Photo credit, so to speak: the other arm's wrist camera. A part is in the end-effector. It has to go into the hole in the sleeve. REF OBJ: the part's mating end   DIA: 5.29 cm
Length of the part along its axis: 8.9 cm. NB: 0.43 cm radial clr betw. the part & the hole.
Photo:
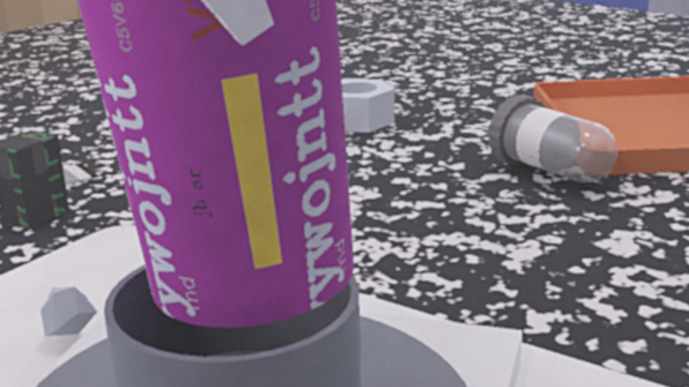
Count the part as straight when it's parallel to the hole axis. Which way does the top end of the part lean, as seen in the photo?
Left
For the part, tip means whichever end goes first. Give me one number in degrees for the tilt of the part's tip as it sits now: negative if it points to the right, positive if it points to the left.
-4.4°
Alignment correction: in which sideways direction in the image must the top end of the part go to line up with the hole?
Right
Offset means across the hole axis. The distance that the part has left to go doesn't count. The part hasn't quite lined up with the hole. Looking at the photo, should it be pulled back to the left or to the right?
It should be pulled back to the left.
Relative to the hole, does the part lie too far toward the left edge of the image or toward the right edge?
It lies too far toward the right edge.
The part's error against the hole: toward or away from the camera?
Away
